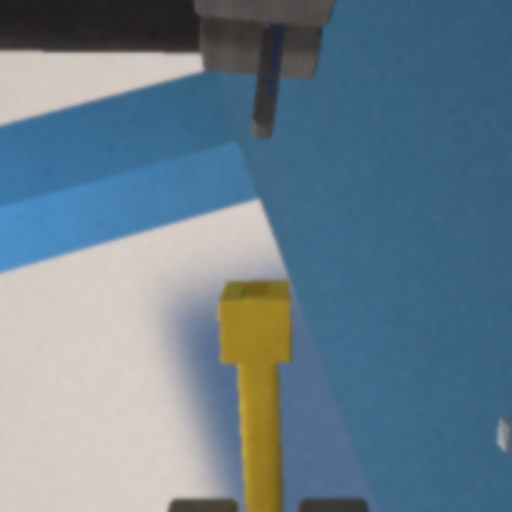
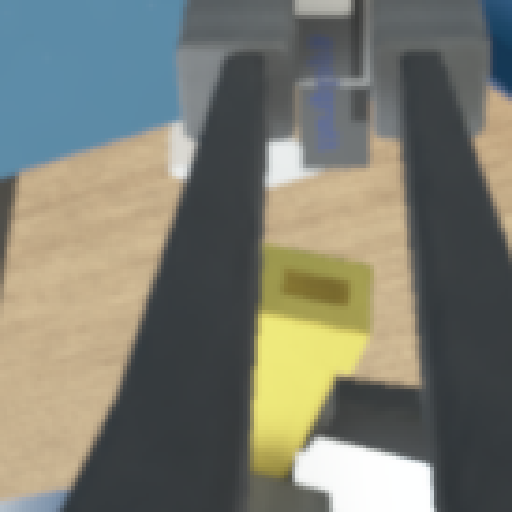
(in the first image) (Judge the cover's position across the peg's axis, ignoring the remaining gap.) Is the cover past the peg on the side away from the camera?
Yes
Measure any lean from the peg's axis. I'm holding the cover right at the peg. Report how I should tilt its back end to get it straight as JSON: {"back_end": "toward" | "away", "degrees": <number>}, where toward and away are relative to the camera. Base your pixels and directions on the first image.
{"back_end": "toward", "degrees": 15}
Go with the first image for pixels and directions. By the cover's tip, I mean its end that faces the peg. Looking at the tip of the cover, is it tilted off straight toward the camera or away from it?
Toward
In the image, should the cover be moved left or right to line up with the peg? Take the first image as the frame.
Left
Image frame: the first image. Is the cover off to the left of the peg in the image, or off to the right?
It's off to the right.
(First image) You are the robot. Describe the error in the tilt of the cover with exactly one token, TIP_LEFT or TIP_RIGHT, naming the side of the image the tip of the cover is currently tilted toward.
TIP_LEFT
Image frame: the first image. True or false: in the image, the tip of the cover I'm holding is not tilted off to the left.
False
